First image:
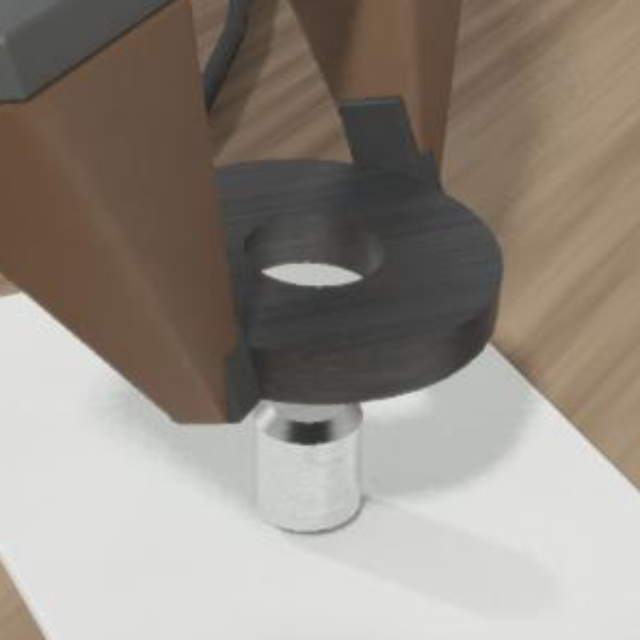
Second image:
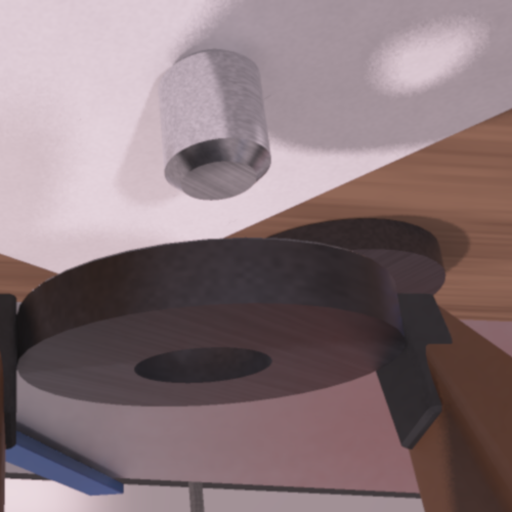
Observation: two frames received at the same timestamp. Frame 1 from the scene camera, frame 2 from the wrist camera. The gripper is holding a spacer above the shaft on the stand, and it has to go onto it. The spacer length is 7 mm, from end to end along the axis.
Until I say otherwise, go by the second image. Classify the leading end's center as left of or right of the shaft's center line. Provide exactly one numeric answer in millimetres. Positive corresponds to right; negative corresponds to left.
-4.0
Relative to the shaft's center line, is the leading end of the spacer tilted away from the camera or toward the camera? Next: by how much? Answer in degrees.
toward, 3°
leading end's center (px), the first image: [310, 298]
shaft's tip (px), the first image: [308, 400]
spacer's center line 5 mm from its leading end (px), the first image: [313, 262]
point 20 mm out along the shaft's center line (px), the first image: [310, 260]
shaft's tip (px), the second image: [218, 181]
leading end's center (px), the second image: [197, 312]
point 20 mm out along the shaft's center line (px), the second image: [233, 328]
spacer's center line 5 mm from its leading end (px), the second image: [200, 352]
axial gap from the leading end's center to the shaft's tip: 17.3 mm
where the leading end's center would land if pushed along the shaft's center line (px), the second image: [186, 189]
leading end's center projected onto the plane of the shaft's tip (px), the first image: [309, 419]
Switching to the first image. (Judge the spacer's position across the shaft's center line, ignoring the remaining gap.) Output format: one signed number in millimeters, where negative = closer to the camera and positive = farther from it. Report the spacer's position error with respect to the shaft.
-4.2
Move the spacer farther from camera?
Yes
